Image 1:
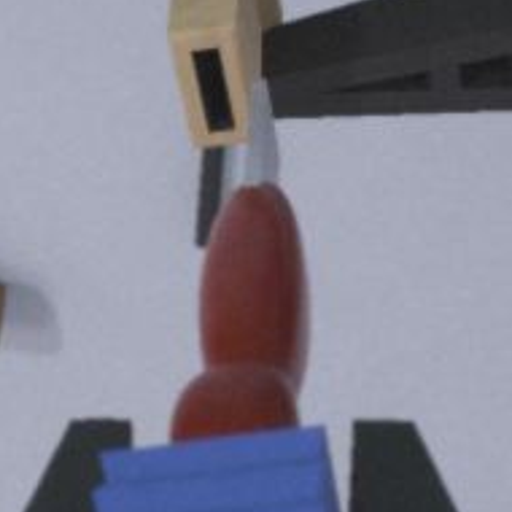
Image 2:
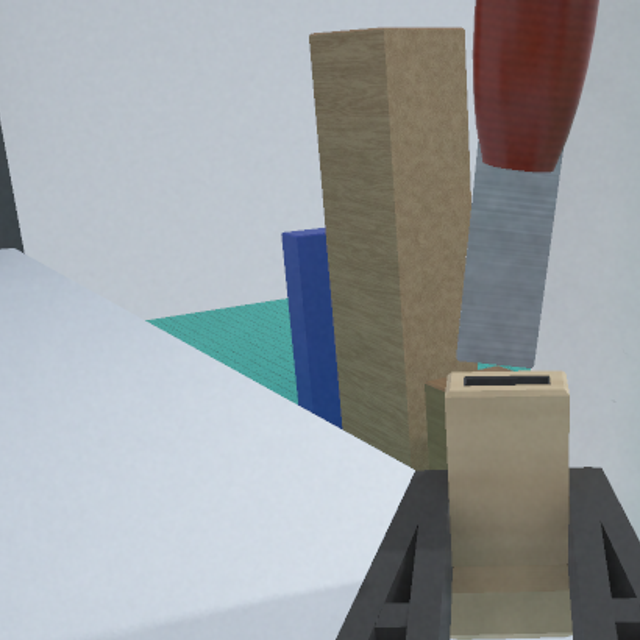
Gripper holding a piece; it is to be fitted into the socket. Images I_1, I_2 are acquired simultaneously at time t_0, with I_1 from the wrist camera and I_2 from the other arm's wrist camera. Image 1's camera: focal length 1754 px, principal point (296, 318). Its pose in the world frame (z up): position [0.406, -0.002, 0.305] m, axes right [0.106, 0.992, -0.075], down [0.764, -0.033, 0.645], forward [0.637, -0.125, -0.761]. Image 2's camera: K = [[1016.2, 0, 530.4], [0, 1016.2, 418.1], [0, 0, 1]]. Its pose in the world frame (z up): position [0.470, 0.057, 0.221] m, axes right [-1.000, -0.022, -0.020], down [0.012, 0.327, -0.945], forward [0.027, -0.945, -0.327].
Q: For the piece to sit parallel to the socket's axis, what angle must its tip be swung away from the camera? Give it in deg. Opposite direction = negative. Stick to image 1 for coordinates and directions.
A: -7
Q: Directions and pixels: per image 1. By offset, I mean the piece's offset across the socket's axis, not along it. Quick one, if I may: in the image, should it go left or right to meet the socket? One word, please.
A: left
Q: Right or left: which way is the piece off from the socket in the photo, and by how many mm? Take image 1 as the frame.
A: Right, 3.9 mm
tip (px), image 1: (265, 116)
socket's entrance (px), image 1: (213, 91)
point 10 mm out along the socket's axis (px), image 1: (208, 167)
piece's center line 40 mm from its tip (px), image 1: (248, 439)
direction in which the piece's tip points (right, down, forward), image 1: [0.01, -0.52, 0.85]
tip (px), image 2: (494, 362)
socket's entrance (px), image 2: (506, 380)
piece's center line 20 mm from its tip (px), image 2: (526, 96)
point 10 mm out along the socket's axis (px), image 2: (504, 261)
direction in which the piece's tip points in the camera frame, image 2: [-0.12, 0.91, 0.40]
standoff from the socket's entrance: 3.0 mm
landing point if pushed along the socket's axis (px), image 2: (495, 398)
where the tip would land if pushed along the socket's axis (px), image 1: (266, 94)
